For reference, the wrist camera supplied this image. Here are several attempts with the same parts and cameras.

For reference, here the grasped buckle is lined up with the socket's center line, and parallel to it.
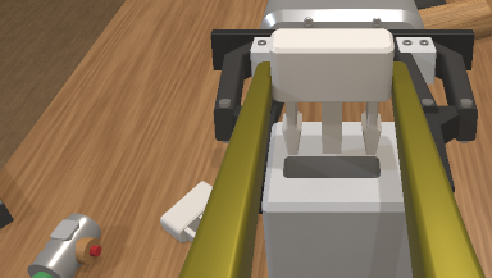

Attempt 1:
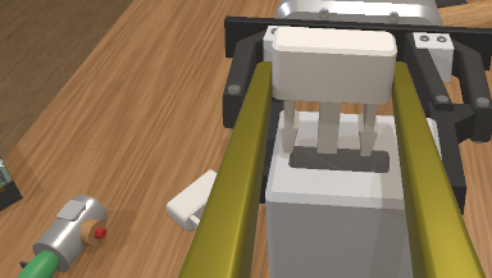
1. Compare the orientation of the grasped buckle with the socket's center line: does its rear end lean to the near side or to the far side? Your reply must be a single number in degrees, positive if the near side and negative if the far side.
0

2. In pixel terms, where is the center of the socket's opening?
[339, 159]

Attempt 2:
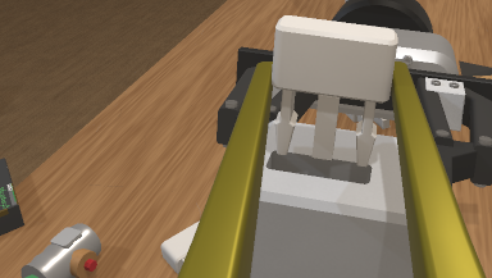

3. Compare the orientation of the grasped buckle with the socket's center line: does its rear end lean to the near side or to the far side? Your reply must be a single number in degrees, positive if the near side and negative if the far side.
-3

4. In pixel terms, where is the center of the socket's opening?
[319, 166]

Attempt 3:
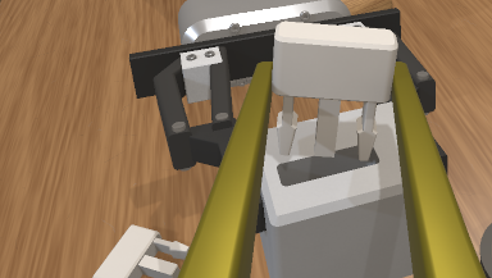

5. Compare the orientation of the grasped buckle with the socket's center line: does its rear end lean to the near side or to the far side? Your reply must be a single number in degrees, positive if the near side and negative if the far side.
-5

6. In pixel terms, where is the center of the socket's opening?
[328, 163]

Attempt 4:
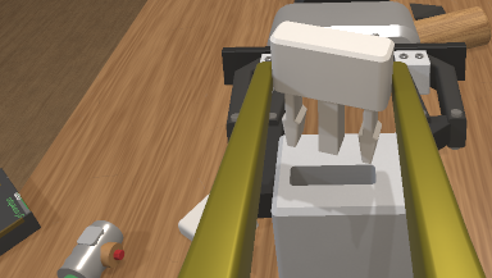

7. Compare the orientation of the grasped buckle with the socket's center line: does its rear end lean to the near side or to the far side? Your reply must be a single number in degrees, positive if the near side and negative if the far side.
0

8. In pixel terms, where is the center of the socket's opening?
[332, 174]

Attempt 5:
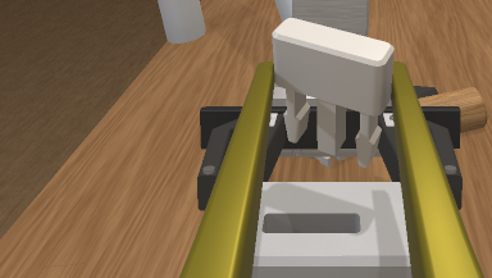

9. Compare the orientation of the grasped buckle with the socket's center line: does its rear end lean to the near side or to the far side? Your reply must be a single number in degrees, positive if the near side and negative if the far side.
12

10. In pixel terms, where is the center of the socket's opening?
[311, 222]

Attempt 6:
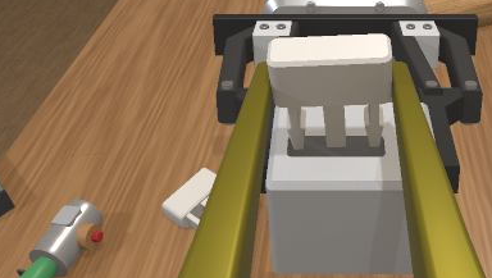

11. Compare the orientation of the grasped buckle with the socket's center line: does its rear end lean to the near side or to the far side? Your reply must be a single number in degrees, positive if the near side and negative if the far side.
9

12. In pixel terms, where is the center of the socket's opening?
[336, 146]

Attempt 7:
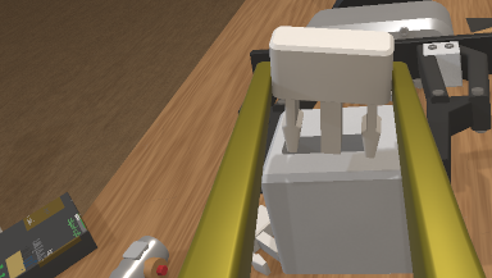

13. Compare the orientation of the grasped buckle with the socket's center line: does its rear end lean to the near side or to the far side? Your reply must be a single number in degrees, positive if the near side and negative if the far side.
8

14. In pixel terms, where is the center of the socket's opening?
[327, 143]
